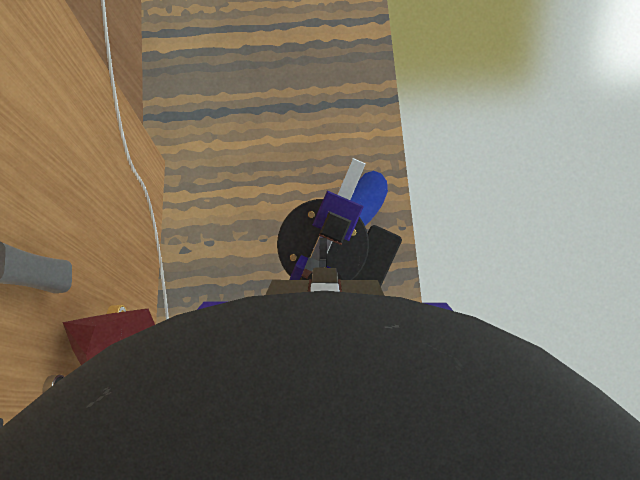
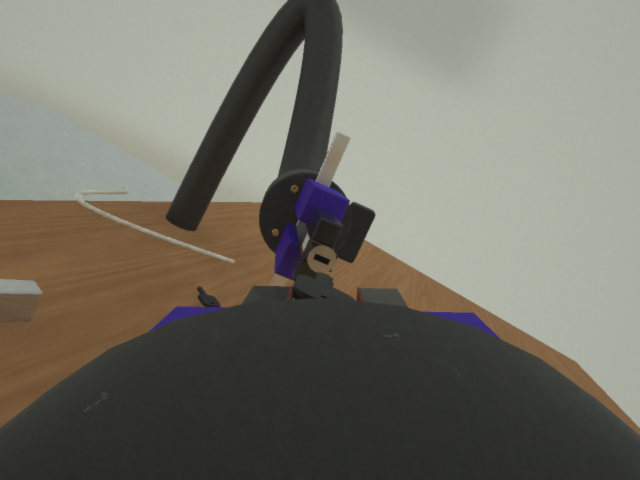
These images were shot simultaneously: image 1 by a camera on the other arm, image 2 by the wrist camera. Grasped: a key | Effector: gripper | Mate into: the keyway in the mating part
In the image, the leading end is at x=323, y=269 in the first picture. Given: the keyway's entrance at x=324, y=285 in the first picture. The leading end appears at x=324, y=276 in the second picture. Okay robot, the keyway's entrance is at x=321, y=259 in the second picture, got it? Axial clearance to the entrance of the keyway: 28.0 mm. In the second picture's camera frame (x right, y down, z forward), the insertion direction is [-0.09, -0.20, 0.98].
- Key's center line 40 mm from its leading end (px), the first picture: x=323, y=259
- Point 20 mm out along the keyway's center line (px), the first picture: x=324, y=272
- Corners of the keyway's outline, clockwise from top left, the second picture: x=315, y=253, x=330, y=259, x=327, y=265, x=313, y=259
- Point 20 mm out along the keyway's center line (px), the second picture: x=326, y=270
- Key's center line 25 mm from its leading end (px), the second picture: x=324, y=293
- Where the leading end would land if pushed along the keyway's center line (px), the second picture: x=319, y=260
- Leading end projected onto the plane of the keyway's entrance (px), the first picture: x=322, y=288
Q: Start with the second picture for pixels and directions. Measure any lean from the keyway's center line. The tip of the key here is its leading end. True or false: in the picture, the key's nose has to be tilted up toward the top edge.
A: True
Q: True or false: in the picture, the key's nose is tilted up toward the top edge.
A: False
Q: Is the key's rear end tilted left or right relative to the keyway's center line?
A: Left
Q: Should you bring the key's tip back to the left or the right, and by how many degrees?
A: The left, 5.8°
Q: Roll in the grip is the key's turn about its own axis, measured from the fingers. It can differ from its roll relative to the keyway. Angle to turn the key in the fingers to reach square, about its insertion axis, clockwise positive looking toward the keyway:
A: -23.4°
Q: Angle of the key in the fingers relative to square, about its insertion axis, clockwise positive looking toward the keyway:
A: +23.4°
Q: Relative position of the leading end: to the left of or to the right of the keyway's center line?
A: Left
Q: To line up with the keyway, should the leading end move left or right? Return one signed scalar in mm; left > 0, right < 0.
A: -1.2
